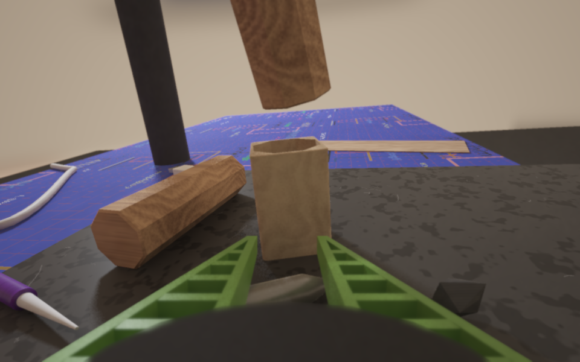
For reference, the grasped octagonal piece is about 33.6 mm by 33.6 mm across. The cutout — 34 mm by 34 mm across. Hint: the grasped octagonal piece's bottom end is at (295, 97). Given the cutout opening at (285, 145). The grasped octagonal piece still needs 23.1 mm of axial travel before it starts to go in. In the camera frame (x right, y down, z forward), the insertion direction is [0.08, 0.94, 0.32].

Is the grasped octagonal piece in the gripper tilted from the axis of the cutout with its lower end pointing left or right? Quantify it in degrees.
10° right
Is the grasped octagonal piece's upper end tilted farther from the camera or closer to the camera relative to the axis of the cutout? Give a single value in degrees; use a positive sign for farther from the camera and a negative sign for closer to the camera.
-11
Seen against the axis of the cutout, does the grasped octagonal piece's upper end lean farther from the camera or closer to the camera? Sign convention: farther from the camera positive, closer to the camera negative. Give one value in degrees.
-11
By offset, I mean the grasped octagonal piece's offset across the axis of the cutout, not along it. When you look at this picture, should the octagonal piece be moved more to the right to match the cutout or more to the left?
left
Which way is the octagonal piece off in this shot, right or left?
It's off to the right.
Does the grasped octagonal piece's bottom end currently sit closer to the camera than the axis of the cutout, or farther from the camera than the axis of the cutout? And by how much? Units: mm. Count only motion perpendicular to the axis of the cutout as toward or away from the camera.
Hard to tell from this view: somewhere between 4.0 mm closer and 8.0 mm farther. I'd look again from closer, or from another side.
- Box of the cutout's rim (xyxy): [252, 138, 319, 152]
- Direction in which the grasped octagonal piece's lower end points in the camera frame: [0.25, 0.84, 0.48]
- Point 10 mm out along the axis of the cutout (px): (284, 125)
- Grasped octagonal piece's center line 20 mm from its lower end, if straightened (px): (291, 53)
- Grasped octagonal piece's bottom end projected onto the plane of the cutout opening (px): (298, 143)
